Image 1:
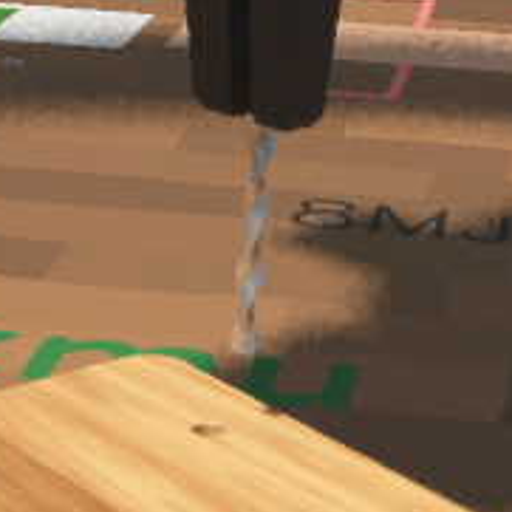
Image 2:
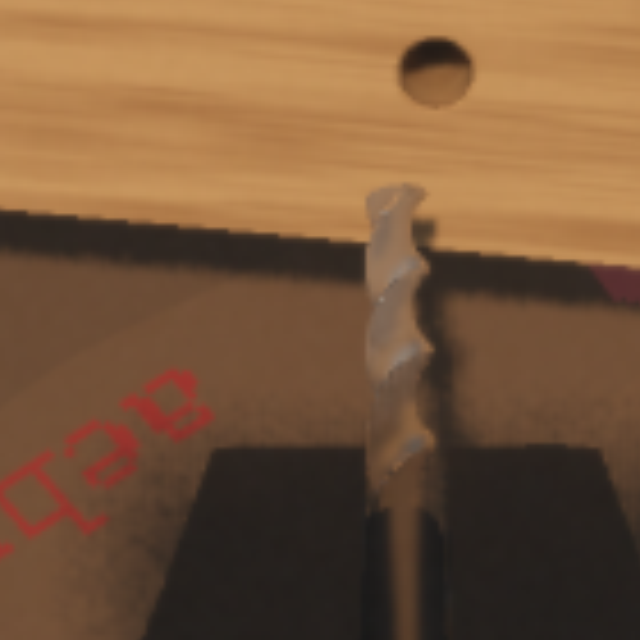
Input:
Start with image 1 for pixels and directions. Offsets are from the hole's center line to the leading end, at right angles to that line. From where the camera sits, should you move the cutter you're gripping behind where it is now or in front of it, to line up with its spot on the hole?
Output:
In front
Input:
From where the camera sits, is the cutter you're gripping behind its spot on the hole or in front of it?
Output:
Behind
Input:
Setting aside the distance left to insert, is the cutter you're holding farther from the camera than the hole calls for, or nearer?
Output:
Farther
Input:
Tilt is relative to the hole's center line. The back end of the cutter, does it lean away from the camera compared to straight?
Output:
Yes
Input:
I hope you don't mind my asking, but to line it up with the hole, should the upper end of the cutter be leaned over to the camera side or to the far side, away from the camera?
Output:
Camera side
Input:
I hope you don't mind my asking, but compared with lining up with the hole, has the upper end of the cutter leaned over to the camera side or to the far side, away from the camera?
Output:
Far side
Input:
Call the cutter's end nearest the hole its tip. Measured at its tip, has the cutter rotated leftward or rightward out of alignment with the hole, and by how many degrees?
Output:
Leftward, 2.6°
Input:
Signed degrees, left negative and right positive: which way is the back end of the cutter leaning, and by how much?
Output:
+2.6°
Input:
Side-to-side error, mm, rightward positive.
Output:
3.5 mm
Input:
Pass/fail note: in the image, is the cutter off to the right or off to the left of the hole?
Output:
Off to the right
